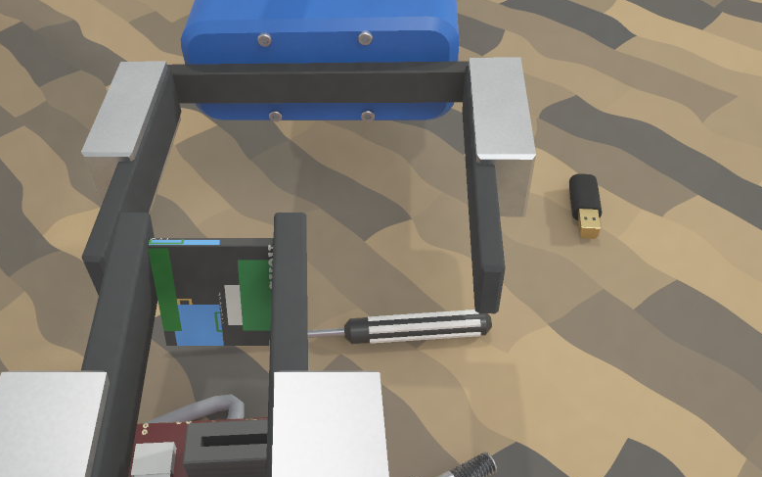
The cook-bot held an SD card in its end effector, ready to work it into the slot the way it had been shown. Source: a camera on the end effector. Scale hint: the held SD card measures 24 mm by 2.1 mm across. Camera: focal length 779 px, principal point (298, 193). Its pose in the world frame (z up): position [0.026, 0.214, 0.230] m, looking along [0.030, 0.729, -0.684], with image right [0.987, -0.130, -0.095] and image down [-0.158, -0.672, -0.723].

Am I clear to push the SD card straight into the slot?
Not yet. Tilt the SD card's top 5 deg left, pivoting on its leading end. Then guide it straight in.
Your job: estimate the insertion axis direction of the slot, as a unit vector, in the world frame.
[0.00, 0.00, -1.00]
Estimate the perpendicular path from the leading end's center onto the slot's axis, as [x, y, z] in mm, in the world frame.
[0.0, 0.0, 0.0]
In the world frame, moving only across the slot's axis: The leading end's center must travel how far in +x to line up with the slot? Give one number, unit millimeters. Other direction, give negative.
0
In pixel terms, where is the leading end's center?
(222, 342)
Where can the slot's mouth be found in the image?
(248, 439)
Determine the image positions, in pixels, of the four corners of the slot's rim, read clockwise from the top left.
(201, 436), (296, 431), (296, 442), (200, 446)
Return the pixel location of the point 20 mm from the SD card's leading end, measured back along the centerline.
(215, 282)
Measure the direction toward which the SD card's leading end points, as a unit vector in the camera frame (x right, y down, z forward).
[0.00, 0.73, 0.68]
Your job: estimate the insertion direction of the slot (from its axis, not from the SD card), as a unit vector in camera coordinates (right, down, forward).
[0.10, 0.72, 0.68]
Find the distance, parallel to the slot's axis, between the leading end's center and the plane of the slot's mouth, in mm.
42 mm
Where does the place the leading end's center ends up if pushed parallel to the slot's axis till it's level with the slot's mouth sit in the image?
(248, 439)
